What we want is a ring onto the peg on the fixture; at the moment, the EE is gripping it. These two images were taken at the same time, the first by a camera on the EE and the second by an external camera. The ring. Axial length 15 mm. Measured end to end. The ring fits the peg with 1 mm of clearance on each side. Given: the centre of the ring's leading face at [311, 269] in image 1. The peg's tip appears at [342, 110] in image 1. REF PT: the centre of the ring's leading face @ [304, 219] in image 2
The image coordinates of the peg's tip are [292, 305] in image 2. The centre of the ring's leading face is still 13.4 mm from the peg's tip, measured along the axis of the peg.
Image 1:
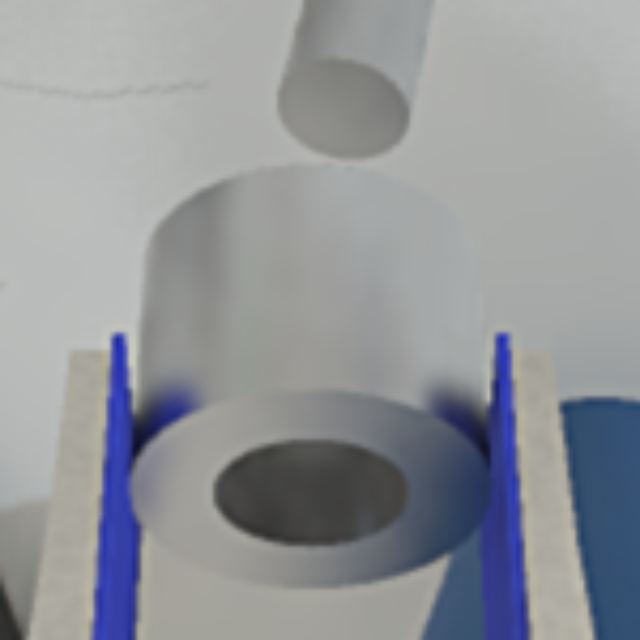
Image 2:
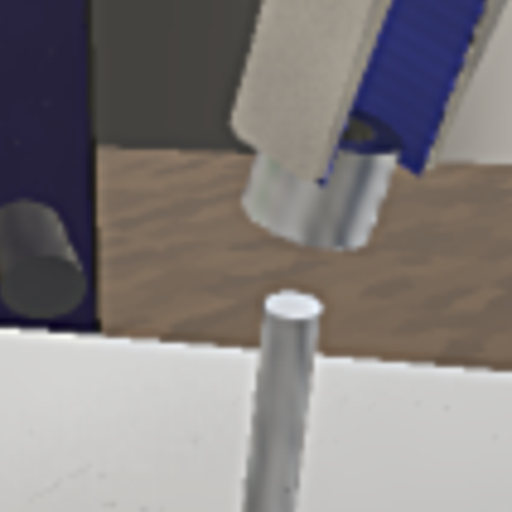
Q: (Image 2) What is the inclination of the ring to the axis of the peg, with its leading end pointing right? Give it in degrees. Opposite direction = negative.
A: -12
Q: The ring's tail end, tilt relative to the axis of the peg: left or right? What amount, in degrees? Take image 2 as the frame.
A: 12° right
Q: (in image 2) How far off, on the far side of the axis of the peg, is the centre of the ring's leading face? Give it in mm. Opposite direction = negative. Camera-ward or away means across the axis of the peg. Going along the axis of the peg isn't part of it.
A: 0.3
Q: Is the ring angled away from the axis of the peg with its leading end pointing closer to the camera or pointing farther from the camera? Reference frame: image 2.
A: closer
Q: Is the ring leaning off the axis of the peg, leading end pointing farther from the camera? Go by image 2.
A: no
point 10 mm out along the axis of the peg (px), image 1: [314, 226]
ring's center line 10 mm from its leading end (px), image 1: [311, 420]
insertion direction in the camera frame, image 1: [0.17, -0.64, 0.75]
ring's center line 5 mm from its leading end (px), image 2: [316, 187]
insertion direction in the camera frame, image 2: [-0.01, 0.84, 0.54]
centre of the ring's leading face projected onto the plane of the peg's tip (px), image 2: [294, 304]
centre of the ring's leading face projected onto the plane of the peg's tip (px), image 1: [349, 110]
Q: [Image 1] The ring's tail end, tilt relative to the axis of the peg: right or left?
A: right
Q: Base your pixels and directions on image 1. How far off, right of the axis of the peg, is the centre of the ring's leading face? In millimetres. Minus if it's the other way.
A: 0.4
